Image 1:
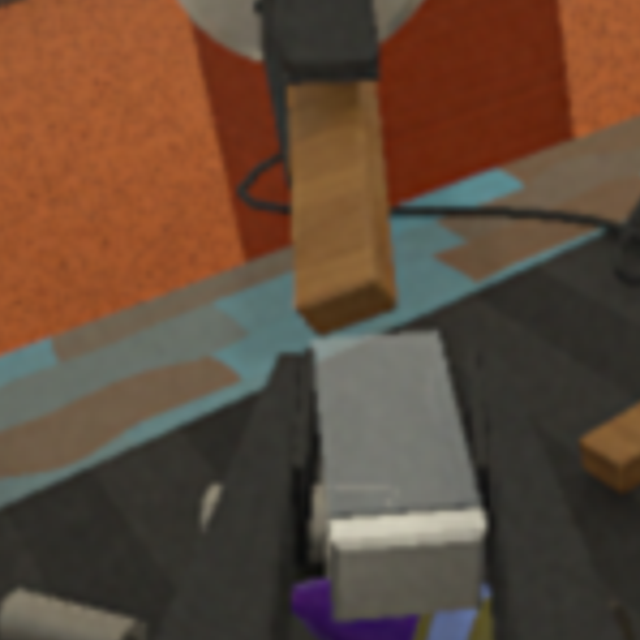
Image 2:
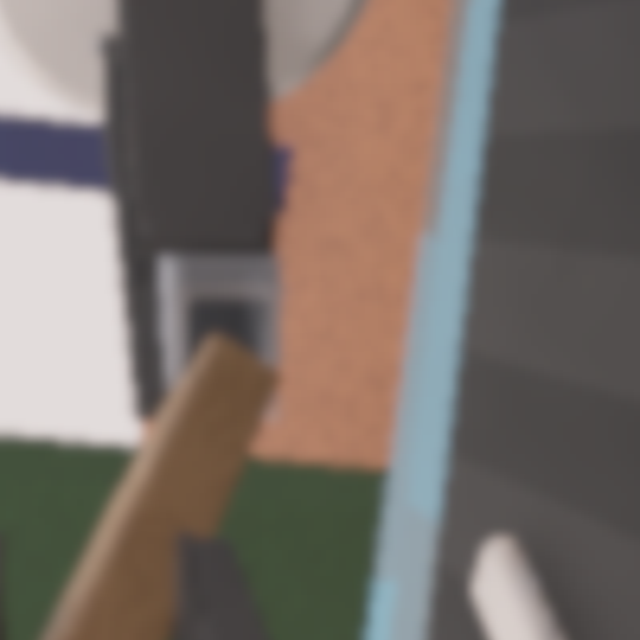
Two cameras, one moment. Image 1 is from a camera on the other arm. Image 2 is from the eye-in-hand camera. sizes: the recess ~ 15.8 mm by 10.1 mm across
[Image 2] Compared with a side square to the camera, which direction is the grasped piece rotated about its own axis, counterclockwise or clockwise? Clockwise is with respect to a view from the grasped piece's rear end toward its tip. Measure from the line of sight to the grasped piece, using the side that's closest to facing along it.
Clockwise
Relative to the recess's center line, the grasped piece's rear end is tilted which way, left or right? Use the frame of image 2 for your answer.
Left
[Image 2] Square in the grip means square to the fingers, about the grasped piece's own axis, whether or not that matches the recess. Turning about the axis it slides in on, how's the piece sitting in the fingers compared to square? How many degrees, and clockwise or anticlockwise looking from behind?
27 degrees clockwise
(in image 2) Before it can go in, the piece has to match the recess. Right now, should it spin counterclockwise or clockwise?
counterclockwise
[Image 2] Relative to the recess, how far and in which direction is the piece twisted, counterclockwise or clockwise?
It's twisted 27° clockwise.
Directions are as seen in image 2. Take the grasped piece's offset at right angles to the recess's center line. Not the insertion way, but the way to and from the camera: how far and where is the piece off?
3.3 mm too close to the camera
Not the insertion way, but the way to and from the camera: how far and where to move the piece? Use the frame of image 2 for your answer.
3.3 mm farther from the camera
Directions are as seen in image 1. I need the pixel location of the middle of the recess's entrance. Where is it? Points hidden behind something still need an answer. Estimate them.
[375, 371]
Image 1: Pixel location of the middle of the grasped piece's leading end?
[347, 310]
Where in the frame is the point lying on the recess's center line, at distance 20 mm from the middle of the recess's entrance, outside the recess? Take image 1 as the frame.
[363, 300]
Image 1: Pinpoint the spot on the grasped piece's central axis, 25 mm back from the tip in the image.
[339, 199]
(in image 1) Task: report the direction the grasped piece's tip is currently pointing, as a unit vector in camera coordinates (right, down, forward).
[0.08, 0.68, -0.72]
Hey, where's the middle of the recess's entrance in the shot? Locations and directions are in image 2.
[226, 354]
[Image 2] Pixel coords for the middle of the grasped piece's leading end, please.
[220, 395]
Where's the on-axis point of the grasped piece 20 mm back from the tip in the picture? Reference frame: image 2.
[174, 492]
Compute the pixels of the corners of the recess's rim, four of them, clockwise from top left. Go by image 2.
[186, 297], [269, 297], [264, 410], [183, 410]
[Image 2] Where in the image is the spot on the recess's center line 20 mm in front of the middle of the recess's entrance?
[236, 443]
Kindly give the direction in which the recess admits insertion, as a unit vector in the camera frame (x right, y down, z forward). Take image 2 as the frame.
[0.01, -0.46, 0.89]
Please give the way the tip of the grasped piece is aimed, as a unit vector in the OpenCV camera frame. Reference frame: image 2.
[0.31, -0.46, 0.83]
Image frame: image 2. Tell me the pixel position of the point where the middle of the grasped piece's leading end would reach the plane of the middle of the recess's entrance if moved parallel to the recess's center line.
[213, 332]
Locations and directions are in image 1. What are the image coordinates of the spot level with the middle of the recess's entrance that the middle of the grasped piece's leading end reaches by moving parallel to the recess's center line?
[354, 364]
